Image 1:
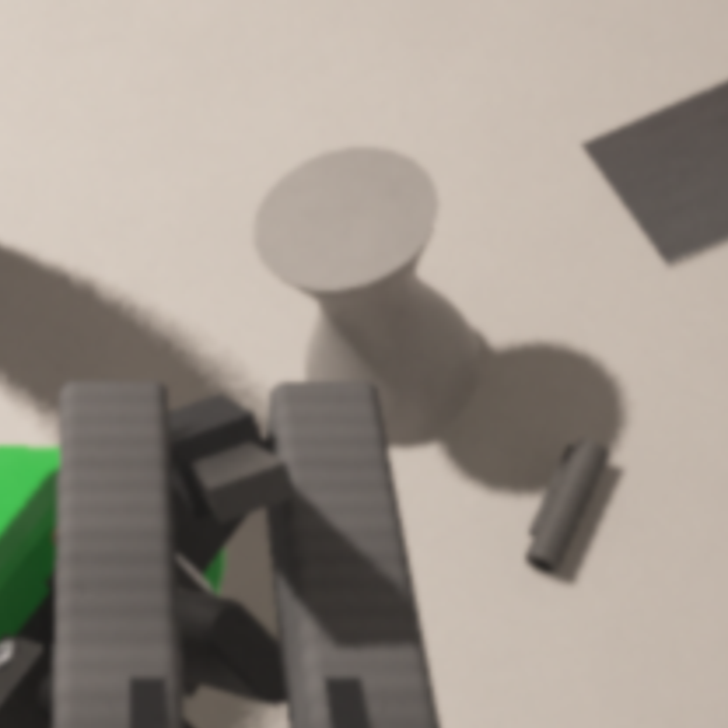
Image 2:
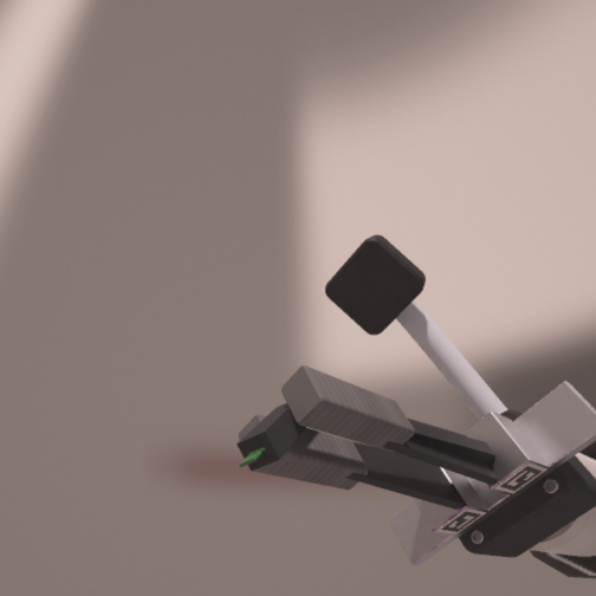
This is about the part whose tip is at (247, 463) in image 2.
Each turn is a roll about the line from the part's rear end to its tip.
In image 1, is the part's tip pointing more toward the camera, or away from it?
away
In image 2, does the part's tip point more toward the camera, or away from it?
toward
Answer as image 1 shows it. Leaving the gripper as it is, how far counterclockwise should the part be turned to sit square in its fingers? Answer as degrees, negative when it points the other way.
-20
